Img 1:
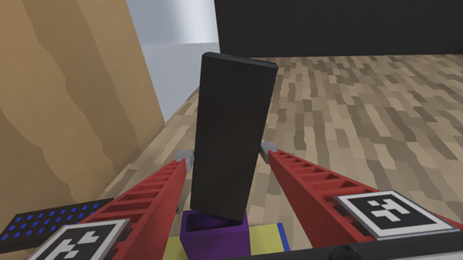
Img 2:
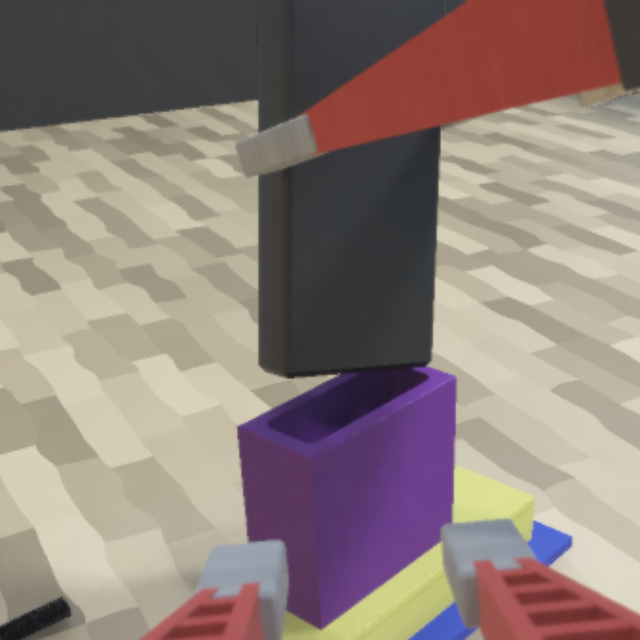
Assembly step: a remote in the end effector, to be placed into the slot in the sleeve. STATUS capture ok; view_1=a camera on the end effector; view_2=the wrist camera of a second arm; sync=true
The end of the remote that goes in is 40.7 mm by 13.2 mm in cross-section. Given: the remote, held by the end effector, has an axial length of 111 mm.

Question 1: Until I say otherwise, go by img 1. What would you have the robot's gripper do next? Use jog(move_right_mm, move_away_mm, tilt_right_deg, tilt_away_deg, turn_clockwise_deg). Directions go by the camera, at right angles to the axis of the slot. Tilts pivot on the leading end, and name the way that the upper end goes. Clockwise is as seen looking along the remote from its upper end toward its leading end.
jog(-4.1, -3.4, -15, -7, -14)
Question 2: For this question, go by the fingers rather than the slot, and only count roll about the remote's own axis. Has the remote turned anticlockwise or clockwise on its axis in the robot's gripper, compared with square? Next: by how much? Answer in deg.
14 deg clockwise
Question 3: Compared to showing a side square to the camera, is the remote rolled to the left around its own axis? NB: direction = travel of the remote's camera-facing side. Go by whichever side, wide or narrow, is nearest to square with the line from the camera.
yes
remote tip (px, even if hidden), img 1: [217, 210]
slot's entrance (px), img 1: [214, 219]
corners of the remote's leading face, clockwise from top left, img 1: [195, 199], [242, 210], [241, 221], [191, 209]
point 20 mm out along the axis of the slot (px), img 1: [210, 203]
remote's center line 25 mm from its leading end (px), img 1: [221, 183]
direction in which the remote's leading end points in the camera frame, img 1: [-0.14, 0.90, 0.41]
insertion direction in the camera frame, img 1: [0.09, 0.82, 0.57]
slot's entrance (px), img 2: [351, 399]
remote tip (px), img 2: [347, 369]
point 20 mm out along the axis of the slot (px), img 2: [349, 317]
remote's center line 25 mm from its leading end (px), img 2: [349, 258]
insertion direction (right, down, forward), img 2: [0.01, 0.86, 0.51]
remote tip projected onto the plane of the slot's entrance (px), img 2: [348, 389]
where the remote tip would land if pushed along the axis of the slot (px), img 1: [218, 214]
